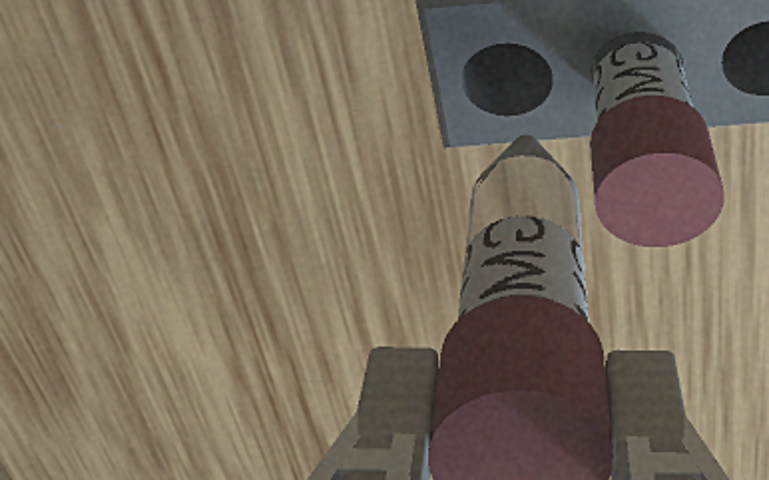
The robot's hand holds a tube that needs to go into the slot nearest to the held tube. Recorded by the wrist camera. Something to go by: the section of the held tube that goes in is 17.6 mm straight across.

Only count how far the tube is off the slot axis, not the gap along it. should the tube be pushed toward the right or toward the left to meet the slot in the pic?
toward the left
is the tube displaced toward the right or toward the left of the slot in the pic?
toward the right
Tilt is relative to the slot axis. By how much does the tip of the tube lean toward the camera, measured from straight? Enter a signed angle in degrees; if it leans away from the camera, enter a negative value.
-8°
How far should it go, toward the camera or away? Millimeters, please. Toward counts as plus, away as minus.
-1.3 mm
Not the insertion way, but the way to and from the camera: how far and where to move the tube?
1.3 mm farther from the camera
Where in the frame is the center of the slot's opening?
x=507, y=80
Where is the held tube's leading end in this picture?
x=525, y=145
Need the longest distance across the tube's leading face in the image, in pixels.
25
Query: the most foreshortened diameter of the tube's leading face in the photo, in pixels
21
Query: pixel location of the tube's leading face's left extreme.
x=513, y=144
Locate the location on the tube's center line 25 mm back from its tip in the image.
x=524, y=239
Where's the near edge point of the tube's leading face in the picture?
x=526, y=134
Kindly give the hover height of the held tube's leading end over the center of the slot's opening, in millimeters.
19.8
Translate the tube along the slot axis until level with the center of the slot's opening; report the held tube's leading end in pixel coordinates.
x=526, y=75
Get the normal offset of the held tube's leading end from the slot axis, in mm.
3.9
